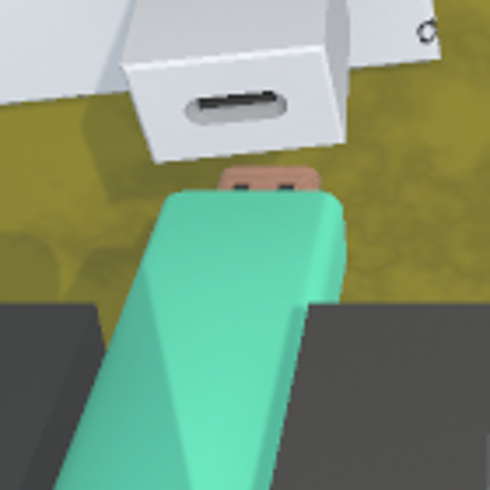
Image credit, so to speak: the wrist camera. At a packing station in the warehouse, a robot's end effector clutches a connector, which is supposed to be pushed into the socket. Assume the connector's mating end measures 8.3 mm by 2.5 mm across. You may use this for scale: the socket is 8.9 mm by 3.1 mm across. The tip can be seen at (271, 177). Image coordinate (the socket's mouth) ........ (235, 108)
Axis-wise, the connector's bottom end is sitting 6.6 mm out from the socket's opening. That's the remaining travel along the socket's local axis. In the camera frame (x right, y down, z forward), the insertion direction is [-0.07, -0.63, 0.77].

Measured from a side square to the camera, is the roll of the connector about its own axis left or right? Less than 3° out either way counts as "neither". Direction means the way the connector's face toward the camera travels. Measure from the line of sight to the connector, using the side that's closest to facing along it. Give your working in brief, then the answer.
Across its tip, its midline runs from (222, 177) to (320, 177)
Square to the camera, that would run from (223, 164) to (319, 189)
So it's rolled about 18° left
=> Left
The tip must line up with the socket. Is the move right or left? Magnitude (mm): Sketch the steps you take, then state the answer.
Tip at (271, 177), socket at (235, 108)
Gap along the axis ≈ 6.6 mm
Pushed straight in, it lands at (276, 124)
Its miss has a component of 42.6 px right
Scale that way ≈ 11.68 px/mm
Offset = 42.6 / 11.68 = 3.6 mm
=> 3.6 mm left
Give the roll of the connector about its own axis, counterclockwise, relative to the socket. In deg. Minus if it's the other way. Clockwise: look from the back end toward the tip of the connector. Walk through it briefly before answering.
Across its tip, its midline runs from (222, 177) to (320, 177)
Matched to the socket, that would run from (223, 180) to (319, 174)
So it's rolled about 4° clockwise
=> -4
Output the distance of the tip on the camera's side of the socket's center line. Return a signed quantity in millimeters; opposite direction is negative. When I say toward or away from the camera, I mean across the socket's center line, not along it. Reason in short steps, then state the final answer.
Tip at (271, 177), socket at (235, 108)
Gap along the axis ≈ 6.6 mm
Pushed straight in, it lands at (276, 124)
Its miss has a component of 11.3 px away from the camera
Scale that way ≈ 8.57 px/mm
Offset = 11.3 / 8.57 = 1.3 mm
=> -1.3
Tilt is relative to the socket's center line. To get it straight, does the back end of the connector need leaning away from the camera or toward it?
Away from the camera
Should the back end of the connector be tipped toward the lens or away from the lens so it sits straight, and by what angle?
Away from the lens, 8°
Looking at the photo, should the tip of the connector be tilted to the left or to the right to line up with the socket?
To the left.
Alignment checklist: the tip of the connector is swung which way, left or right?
right
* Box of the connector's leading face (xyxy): [222, 164, 320, 189]
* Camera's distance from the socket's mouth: 12.1 cm
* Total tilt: 10°
